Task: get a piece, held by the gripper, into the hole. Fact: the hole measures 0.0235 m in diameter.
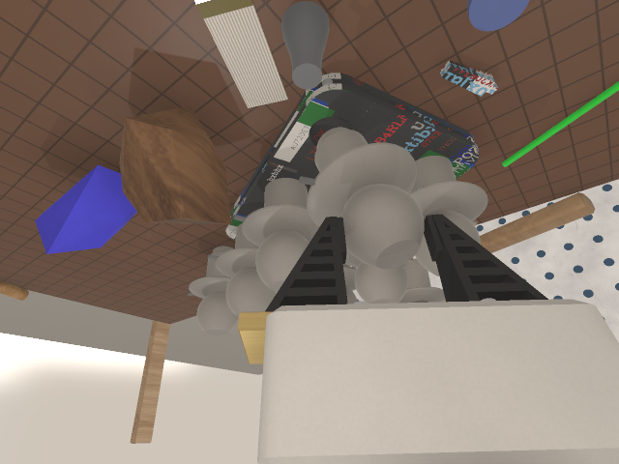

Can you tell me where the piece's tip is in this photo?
[335, 144]

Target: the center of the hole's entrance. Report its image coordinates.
[331, 133]

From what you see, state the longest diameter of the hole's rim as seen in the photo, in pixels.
45 px

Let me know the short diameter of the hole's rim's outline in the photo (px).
32 px

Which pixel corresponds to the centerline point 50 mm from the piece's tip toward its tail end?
[374, 214]

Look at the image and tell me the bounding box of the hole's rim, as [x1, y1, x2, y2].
[308, 116, 353, 149]

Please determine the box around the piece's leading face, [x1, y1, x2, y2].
[317, 127, 353, 159]

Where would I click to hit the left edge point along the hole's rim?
[308, 136]

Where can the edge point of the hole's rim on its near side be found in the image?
[329, 116]

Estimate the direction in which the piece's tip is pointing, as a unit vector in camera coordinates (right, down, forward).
[-0.29, -0.74, 0.61]

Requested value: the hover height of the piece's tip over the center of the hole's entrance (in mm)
8.5 mm

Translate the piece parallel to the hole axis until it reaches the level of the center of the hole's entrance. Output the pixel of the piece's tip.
[334, 131]

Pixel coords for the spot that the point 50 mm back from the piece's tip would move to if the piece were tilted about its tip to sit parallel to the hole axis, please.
[342, 229]

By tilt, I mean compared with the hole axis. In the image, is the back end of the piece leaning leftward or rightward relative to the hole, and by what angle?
Rightward, 16°

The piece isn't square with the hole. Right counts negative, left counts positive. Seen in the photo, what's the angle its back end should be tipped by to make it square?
16°

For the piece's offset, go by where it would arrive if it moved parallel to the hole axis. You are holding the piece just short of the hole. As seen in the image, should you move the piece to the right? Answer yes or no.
No

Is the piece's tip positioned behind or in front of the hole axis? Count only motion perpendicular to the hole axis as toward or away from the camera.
in front

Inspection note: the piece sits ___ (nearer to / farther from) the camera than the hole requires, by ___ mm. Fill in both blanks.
Nearer to, 1.4 mm

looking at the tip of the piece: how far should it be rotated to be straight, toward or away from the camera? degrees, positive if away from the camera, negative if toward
-8°
